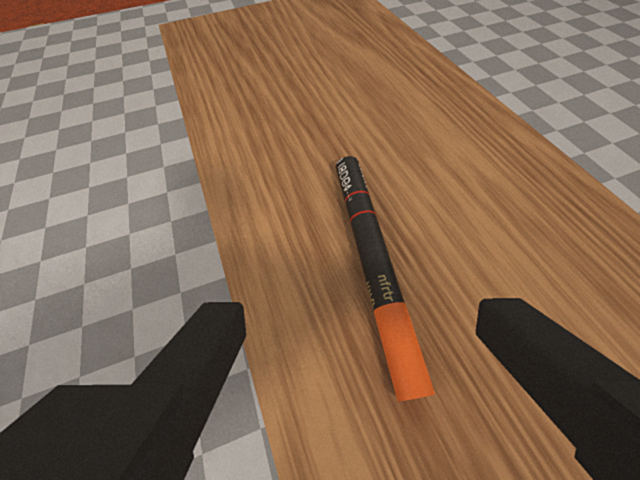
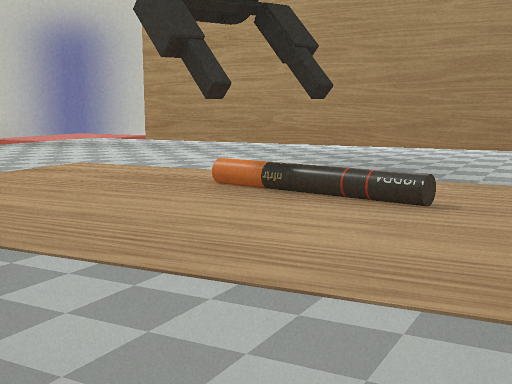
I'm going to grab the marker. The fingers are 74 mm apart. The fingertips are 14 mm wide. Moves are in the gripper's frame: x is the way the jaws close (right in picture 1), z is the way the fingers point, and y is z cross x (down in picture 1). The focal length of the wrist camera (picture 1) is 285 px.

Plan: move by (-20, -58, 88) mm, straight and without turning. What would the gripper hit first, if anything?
Nothing
